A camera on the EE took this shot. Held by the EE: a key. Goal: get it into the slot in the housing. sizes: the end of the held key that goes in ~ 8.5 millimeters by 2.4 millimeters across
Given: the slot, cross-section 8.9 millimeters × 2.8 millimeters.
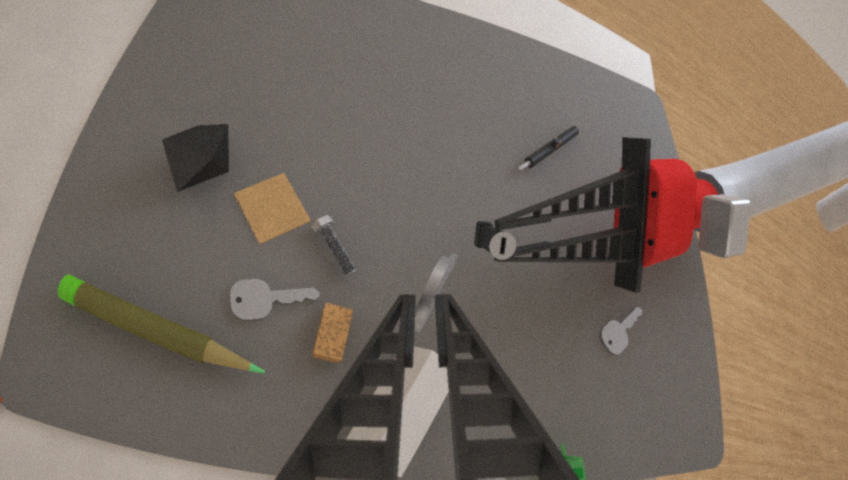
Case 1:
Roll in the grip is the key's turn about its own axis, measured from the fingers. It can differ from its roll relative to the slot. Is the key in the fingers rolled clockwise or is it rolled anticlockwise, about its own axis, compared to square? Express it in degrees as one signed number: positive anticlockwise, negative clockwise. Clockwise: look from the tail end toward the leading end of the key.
-22
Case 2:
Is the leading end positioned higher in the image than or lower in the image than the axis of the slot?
Higher
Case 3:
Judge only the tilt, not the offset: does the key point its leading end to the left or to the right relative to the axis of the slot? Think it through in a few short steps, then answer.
Leading end at [452, 261]
50 mm back along its center line: [425, 303]
If it were straight, that would be at [491, 297]
The difference has a component of 63.0 px to the left
At about 3.14 px/mm, that's 63.0 / 3.14 = 20.1 mm
Its tail end leans asin(20.1 / 50) = 24° that way, so its leading end points to the right
Final answer: Right
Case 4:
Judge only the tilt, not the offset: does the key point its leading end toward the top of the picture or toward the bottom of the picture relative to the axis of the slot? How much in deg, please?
Up, 2 deg
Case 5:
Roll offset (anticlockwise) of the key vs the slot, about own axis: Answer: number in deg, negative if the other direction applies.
-16
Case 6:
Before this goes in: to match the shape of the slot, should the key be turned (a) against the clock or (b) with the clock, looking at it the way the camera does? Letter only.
a
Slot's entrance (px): [502, 245]
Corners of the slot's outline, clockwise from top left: [501, 237], [506, 237], [504, 254], [499, 254]
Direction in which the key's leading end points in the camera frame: [0.22, -0.21, 0.95]
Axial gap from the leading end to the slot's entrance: 41.9 mm
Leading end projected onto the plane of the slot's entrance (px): [431, 242]
